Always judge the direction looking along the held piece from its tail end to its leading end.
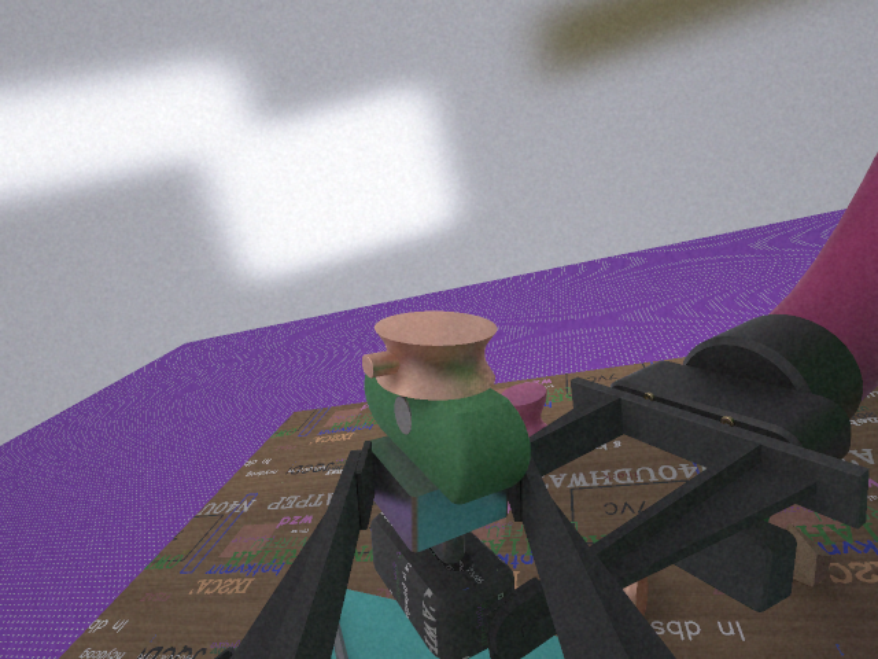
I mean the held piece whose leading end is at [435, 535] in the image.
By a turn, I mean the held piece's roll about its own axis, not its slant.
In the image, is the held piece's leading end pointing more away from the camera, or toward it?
away

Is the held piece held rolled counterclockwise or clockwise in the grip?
counterclockwise
